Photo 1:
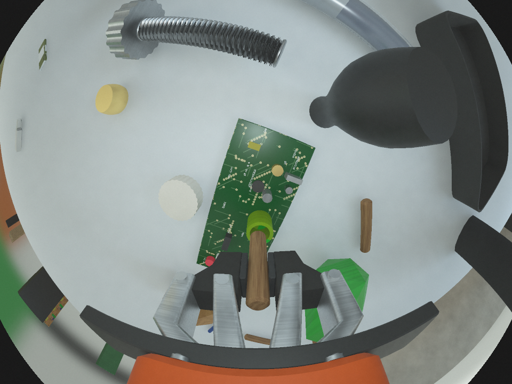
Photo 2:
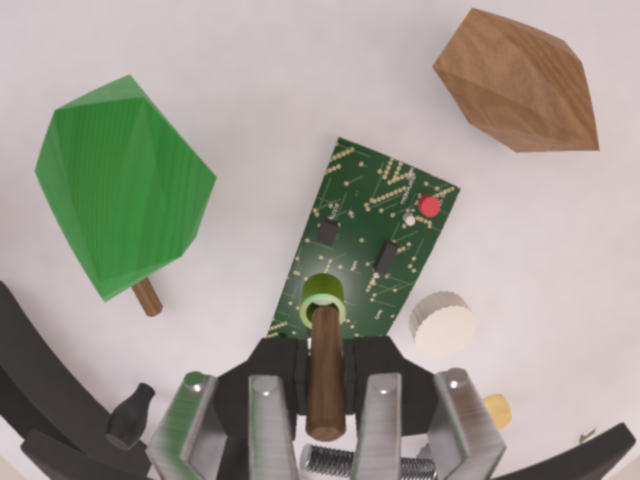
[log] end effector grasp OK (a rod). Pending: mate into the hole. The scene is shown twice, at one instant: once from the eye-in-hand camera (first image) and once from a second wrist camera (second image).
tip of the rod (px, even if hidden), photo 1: (257, 236)
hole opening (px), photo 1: (259, 233)
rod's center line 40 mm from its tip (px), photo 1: (257, 296)
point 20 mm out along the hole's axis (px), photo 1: (260, 257)
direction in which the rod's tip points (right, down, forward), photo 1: [0.01, -0.33, 0.94]
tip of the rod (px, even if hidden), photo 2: (325, 315)
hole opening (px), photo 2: (322, 313)
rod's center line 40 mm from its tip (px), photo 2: (325, 418)
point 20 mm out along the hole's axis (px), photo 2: (322, 354)
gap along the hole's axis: 1.6 mm
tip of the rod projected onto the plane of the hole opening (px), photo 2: (325, 312)
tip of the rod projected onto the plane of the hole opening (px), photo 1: (257, 234)
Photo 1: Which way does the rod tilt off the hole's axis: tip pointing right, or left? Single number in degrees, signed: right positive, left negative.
0
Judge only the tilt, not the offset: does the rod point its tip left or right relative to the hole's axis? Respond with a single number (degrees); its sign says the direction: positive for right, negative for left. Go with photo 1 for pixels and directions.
0
